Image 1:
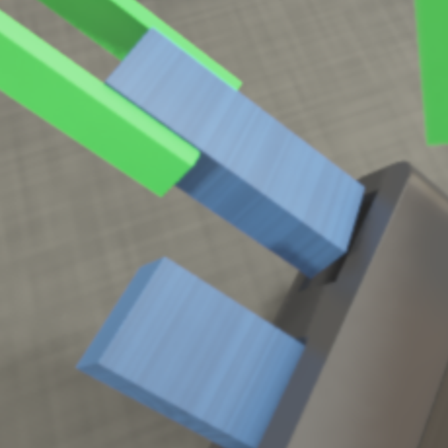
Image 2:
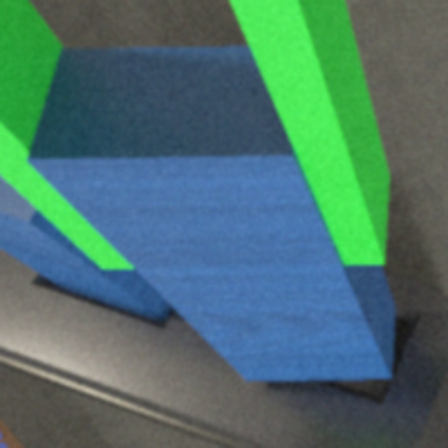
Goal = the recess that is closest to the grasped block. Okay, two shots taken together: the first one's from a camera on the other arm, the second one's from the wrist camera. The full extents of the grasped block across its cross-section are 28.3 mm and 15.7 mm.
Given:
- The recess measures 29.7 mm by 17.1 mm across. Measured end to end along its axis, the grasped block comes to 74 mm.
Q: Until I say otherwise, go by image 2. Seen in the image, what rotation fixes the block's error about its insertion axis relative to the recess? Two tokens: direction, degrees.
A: clockwise 21
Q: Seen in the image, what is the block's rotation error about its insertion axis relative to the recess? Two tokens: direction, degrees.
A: anticlockwise 21
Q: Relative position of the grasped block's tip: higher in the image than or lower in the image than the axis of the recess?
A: lower
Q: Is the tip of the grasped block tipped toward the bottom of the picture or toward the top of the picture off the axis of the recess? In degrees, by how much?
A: 3 deg down
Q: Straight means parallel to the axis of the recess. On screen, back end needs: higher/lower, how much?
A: Lower, 3°
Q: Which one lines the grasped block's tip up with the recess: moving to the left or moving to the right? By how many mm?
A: 0.2 mm right
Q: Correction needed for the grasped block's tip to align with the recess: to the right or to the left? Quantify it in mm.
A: 0.2 mm right
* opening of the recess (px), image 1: (338, 239)
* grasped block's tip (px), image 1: (338, 231)
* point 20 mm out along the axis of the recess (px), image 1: (286, 201)
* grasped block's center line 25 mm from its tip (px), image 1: (269, 181)
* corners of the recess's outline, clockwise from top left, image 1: (342, 206), (374, 194), (334, 277), (302, 286)
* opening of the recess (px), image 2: (328, 334)
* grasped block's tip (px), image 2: (323, 343)
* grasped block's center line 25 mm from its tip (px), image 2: (290, 289)
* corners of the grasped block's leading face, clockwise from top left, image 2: (257, 308), (395, 306), (391, 378), (247, 381)
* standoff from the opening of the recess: 2.4 mm
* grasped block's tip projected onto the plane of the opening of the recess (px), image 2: (326, 346)
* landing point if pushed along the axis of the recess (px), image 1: (344, 236)
